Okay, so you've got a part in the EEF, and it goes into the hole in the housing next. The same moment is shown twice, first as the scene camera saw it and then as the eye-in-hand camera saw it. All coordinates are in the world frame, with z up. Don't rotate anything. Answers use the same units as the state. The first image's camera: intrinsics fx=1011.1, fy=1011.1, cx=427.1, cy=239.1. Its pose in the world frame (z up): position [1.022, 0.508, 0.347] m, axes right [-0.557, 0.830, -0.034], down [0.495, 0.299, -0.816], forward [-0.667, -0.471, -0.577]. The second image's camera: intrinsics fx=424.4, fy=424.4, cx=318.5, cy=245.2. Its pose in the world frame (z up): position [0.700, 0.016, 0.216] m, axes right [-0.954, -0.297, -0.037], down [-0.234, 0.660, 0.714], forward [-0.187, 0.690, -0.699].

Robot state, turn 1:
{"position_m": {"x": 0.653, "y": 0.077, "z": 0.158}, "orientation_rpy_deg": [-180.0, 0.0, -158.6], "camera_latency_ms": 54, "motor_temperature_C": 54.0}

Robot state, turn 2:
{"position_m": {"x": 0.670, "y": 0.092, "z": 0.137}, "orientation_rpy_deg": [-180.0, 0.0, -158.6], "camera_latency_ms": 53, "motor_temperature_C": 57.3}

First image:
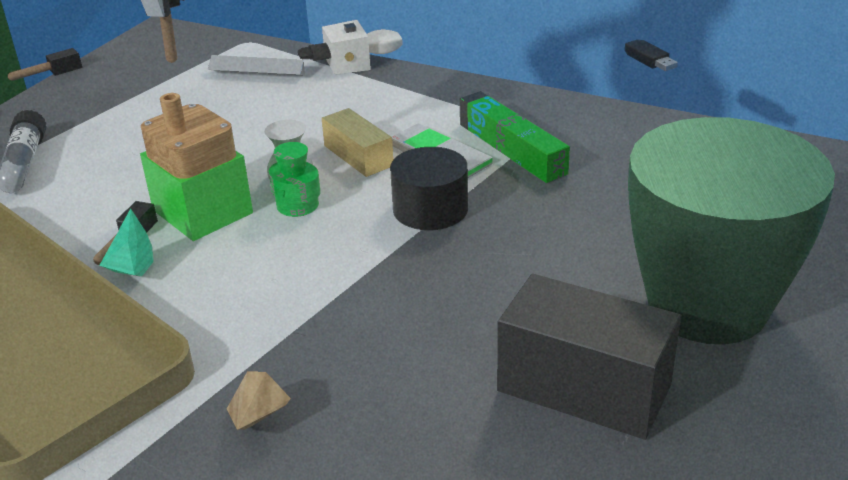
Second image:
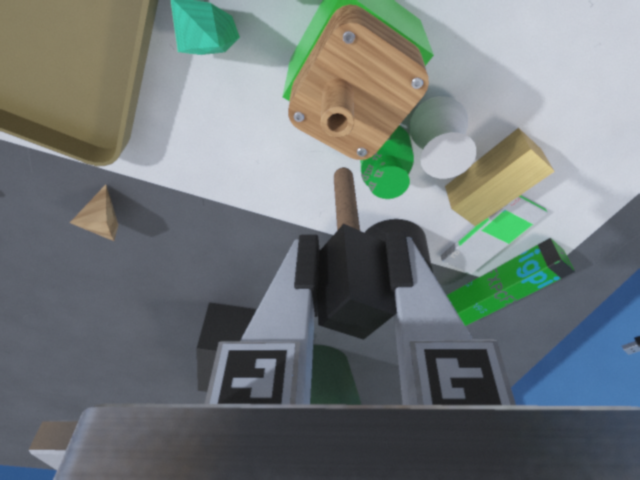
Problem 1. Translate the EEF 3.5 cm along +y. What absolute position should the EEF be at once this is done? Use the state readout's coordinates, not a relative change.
{"x": 0.670, "y": 0.127, "z": 0.137}

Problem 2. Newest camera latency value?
53 ms
